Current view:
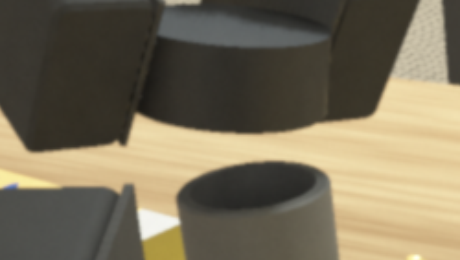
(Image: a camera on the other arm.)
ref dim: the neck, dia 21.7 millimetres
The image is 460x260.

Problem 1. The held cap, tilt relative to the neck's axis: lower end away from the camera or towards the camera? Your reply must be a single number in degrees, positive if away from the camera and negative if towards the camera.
-2
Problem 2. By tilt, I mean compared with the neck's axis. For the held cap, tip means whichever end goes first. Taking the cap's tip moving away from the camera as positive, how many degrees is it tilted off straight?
-2°
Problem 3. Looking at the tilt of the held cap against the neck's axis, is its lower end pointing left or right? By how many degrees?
left, 10 degrees
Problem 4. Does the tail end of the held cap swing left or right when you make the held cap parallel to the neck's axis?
left
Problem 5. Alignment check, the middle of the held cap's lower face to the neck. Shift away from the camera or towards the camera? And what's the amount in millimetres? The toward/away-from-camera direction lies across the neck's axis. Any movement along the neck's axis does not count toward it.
away, 2.6 mm
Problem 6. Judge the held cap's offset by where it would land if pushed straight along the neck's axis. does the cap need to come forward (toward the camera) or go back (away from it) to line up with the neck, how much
back, 2.6 mm
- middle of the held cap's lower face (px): (227, 107)
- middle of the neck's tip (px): (253, 186)
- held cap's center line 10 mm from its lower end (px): (230, 33)
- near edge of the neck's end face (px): (257, 212)
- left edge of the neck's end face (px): (178, 195)
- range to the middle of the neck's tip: 21.7 cm
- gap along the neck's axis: 12.3 mm
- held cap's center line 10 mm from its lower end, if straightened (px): (216, 34)
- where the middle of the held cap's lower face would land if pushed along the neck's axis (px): (239, 194)
